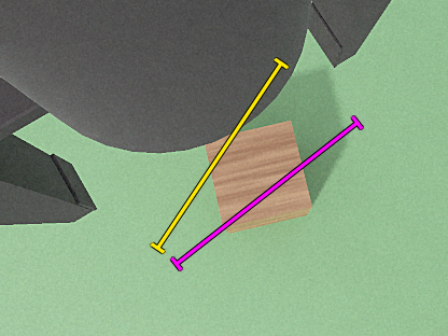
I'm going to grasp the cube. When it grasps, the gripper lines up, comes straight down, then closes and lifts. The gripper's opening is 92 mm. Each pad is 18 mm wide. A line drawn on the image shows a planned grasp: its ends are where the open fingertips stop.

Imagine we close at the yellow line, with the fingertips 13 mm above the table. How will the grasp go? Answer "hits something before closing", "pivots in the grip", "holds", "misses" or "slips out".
slips out
